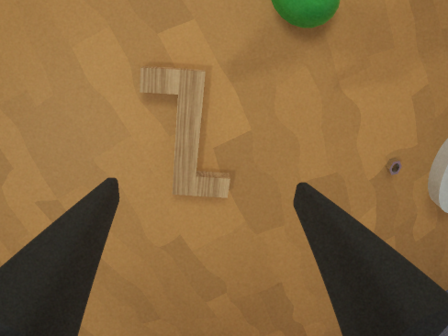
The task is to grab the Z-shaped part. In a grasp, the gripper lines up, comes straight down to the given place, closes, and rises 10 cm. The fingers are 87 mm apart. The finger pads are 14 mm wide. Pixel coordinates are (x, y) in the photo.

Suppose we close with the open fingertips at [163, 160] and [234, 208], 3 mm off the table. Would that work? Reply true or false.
false
